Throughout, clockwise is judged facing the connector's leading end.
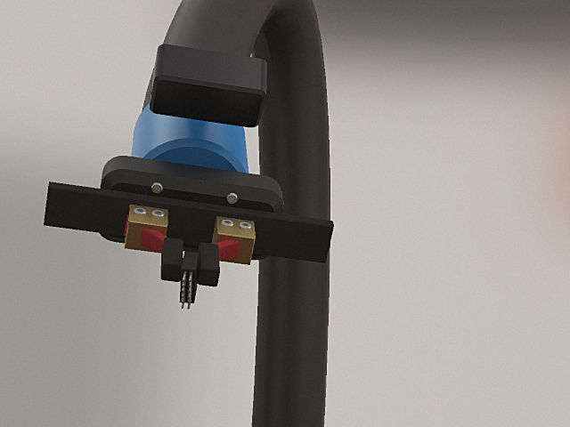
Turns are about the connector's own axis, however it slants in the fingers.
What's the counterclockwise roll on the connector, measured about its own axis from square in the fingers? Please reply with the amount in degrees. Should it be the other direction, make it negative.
6
